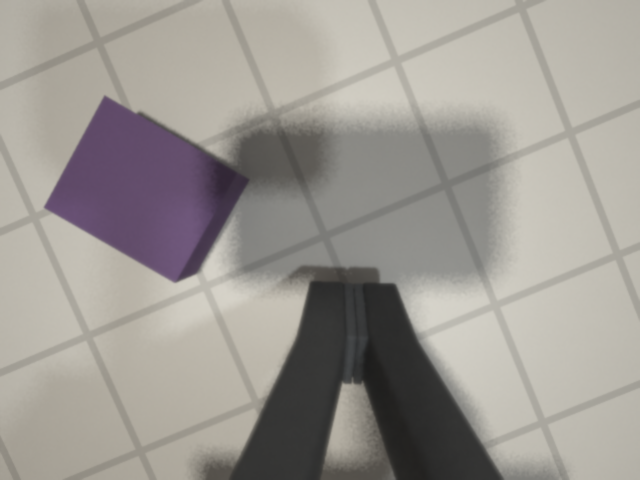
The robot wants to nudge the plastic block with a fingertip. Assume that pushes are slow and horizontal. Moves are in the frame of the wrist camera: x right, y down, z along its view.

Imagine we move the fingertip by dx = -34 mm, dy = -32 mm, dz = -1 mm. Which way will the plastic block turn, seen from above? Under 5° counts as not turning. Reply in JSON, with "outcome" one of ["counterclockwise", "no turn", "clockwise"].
{"outcome": "counterclockwise"}
